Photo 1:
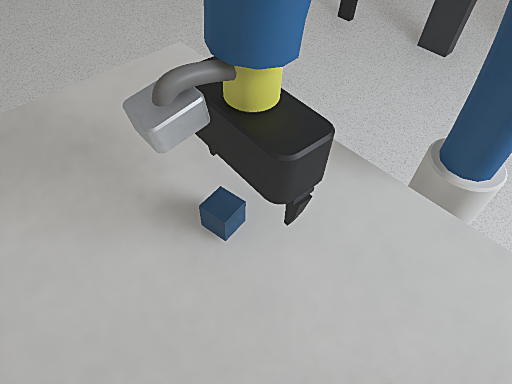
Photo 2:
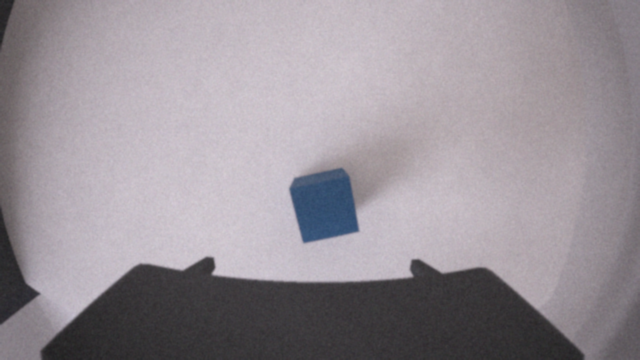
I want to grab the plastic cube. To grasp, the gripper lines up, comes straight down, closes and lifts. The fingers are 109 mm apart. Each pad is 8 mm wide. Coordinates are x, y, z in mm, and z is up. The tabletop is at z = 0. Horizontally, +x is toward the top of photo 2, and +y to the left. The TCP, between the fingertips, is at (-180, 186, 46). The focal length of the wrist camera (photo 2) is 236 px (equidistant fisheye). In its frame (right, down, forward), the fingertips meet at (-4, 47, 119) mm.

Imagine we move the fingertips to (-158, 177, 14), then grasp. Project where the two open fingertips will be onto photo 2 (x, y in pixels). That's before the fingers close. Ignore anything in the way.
(242, 207) and (409, 208)

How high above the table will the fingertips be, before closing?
14 mm

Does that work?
Yes.

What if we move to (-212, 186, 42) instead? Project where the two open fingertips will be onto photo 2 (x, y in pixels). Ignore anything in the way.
(226, 300) and (400, 302)

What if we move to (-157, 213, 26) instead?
(184, 210) and (359, 216)
